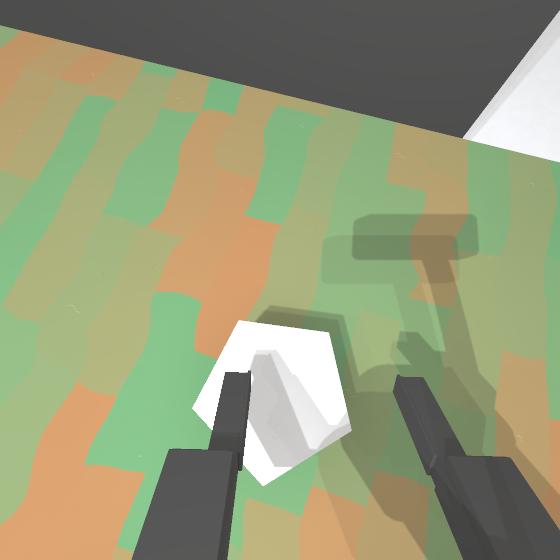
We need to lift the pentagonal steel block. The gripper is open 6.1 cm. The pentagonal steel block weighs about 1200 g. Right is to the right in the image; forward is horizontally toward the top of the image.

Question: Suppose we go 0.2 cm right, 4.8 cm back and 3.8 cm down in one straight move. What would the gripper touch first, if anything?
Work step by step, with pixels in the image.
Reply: Path of the gripper's tip: (323, 380) to (319, 484)
Height above the table: 6.4 cm to 2.7 cm
After 3.3 cm, a finger hits the pentagonal steel block at (252, 445).
Answer: The pentagonal steel block
